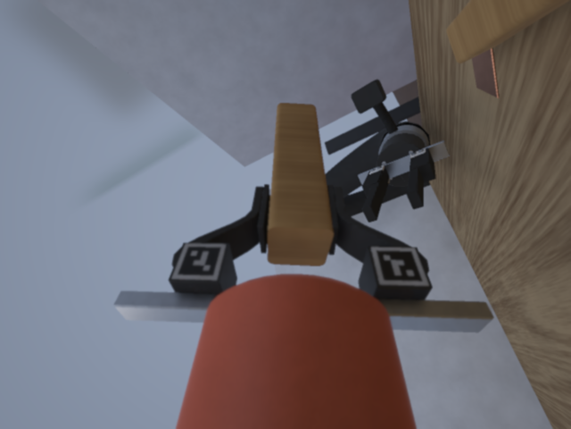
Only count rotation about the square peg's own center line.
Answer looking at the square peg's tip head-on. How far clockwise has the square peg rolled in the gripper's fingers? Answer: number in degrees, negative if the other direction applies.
-5
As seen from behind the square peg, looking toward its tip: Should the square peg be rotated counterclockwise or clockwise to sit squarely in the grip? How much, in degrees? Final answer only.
5 deg counterclockwise
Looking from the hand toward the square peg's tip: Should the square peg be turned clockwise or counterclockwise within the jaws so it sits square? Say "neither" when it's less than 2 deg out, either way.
counterclockwise
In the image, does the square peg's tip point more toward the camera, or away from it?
away
